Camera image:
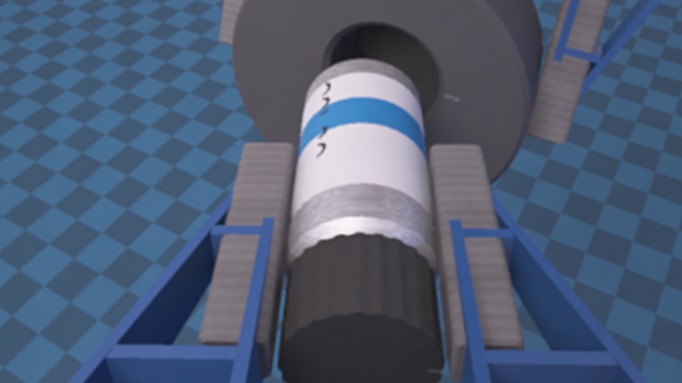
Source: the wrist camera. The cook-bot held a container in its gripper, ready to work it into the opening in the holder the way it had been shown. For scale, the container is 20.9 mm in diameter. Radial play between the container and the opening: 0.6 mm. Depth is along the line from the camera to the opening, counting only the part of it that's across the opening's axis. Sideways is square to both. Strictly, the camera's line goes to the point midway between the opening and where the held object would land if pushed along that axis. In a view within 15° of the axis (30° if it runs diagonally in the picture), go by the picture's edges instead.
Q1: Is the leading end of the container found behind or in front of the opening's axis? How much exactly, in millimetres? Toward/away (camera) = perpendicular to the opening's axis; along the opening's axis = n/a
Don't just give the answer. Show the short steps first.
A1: Leading end at (362, 101), opening at (381, 79)
Gap along the axis ≈ 6.0 mm
Pushed straight in, it lands at (373, 84)
Its miss has a component of 8.7 px away from the viewer
Scale that way ≈ 4.21 px/mm
Offset = 8.7 / 4.21 = 2.1 mm
=> Behind, 2.1 mm
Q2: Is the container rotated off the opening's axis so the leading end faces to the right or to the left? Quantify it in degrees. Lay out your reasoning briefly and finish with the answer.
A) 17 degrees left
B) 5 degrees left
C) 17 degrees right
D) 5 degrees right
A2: Leading end at (362, 101)
50 mm back along its center line: (360, 339)
If it were straight, that would be at (234, 314)
The difference has a component of 120.6 px to the right
At about 8.08 px/mm, that's 120.6 / 8.08 = 14.9 mm
Its rear end leans asin(14.9 / 50) = 17° that way, so its leading end points to the left
=> A
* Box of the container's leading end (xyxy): [317, 63, 408, 136]
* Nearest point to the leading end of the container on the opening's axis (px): (371, 96)
